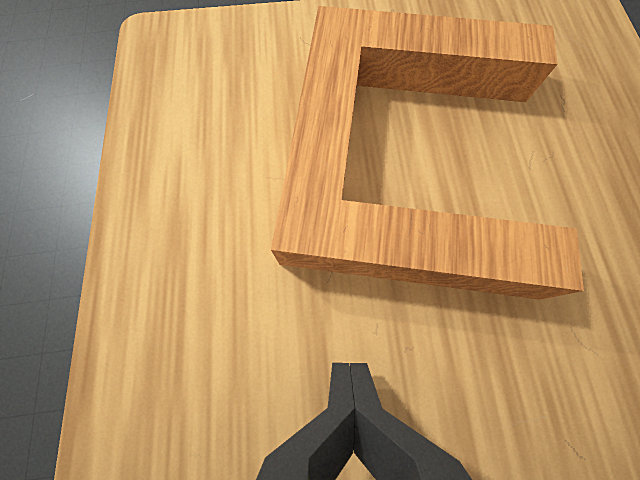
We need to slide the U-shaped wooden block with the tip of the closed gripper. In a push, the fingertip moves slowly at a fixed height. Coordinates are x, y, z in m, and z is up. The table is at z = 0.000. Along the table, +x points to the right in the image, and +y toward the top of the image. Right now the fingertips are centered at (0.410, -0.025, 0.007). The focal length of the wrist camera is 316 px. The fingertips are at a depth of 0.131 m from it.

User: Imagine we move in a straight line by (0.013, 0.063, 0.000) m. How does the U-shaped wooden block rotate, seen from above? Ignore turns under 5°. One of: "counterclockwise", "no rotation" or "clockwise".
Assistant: no rotation

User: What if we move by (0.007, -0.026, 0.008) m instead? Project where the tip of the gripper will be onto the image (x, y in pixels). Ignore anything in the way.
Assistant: (372, 464)

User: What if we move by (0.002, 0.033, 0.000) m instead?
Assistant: (350, 302)

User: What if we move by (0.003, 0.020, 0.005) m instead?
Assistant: (355, 332)
